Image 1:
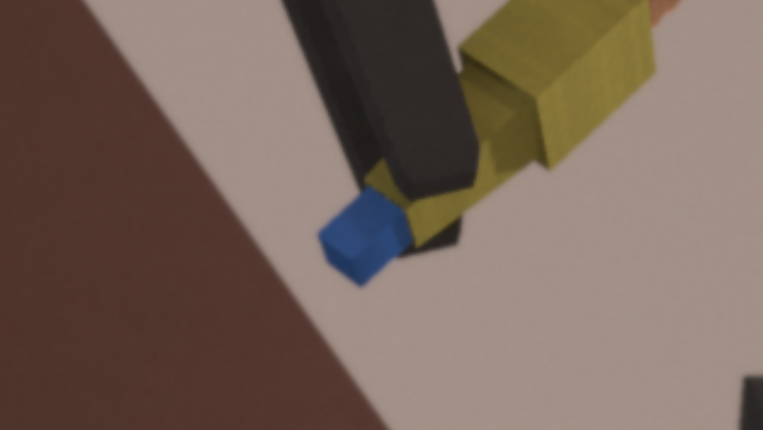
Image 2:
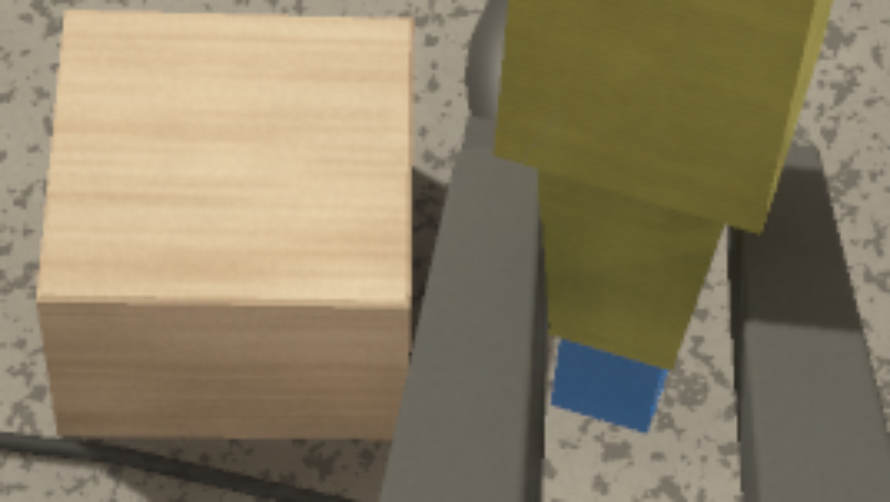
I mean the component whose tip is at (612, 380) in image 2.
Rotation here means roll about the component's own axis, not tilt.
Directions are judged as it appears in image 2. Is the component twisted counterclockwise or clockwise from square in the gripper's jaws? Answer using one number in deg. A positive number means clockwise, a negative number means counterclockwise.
+17
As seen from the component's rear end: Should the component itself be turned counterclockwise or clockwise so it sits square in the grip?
counterclockwise
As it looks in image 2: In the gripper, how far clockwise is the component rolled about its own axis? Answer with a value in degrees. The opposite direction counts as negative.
+17
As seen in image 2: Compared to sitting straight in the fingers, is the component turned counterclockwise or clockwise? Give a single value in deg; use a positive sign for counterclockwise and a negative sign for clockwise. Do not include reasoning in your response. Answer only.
-17
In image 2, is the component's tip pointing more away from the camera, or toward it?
away
